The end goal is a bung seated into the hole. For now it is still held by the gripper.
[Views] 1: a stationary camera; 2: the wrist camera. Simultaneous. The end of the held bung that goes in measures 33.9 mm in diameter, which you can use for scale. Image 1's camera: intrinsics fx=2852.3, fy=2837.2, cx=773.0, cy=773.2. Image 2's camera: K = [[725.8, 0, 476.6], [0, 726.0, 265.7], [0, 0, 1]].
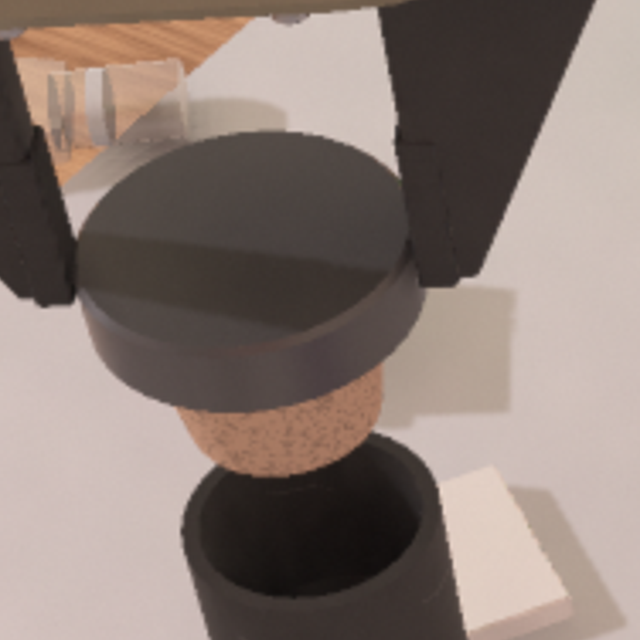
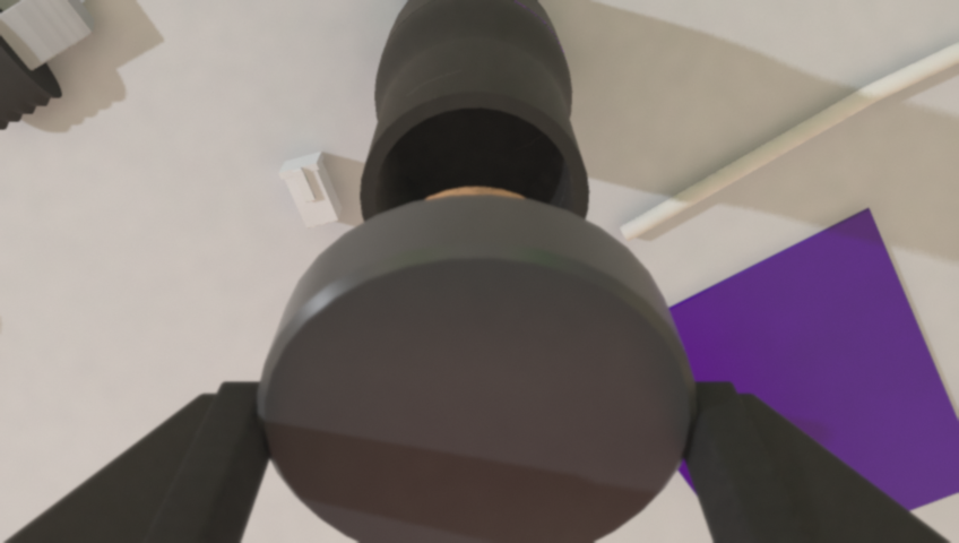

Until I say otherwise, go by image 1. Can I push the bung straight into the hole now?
Yes. It's lined up and straight, so slide it straight in.
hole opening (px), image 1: (310,515)
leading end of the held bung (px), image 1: (285,407)
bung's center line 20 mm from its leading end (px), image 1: (259,303)
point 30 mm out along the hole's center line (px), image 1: (275,369)
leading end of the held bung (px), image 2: (476,274)
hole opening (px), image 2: (474,203)
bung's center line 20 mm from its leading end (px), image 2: (476,363)
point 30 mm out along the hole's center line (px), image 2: (475,303)
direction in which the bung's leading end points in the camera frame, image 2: [0.00, -0.53, 0.85]
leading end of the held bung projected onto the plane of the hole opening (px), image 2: (475,203)
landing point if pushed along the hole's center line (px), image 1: (311,516)
